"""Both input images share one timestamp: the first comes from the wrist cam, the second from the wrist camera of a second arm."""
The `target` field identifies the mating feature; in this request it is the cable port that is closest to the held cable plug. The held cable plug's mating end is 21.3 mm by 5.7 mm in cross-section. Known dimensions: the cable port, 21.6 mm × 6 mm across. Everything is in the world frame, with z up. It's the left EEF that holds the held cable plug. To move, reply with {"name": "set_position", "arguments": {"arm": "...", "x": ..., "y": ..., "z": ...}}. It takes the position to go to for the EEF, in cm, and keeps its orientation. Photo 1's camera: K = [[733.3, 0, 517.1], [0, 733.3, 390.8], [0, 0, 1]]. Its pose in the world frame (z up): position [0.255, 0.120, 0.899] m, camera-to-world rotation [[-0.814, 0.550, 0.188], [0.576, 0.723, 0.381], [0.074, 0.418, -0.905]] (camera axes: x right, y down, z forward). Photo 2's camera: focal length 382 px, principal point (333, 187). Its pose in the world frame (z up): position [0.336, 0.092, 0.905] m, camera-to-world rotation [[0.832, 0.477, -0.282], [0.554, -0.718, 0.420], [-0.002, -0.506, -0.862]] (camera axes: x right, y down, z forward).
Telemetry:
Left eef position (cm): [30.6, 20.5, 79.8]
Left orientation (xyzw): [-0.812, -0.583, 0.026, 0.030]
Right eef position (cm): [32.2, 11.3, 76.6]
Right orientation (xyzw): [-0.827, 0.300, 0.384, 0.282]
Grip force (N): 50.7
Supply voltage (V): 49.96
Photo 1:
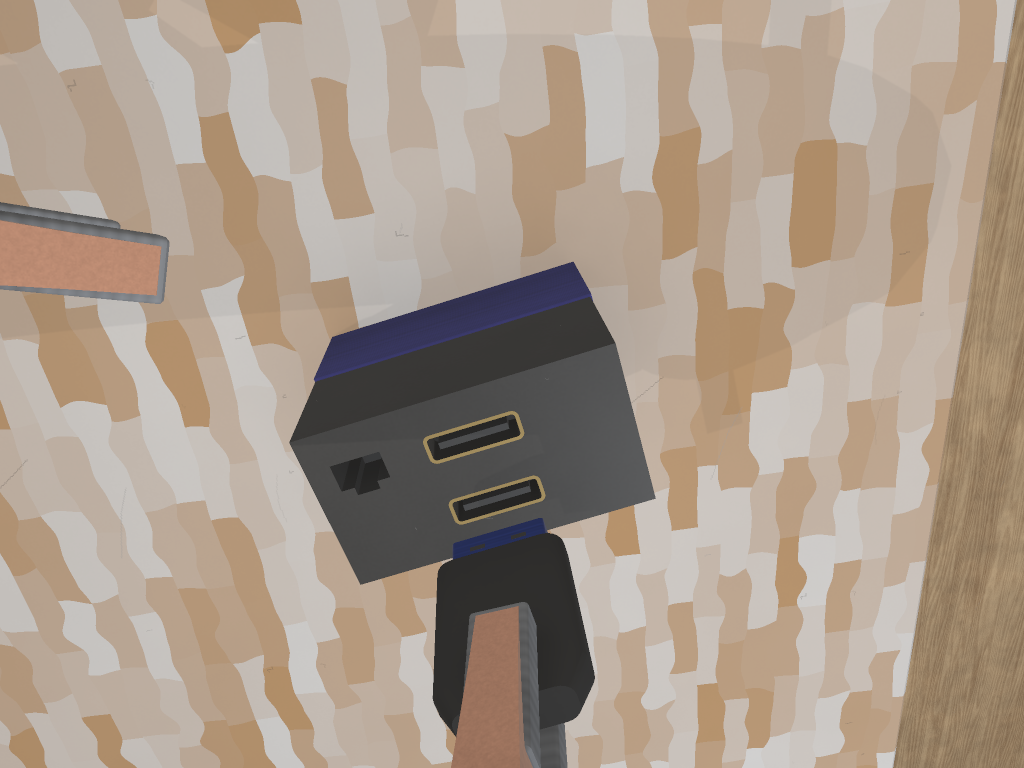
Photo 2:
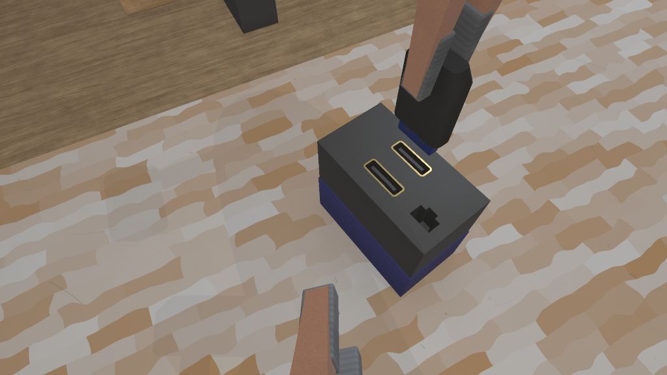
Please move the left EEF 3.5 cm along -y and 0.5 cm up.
{"name": "set_position", "arguments": {"arm": "left", "x": 30.6, "y": 17.0, "z": 80.3}}
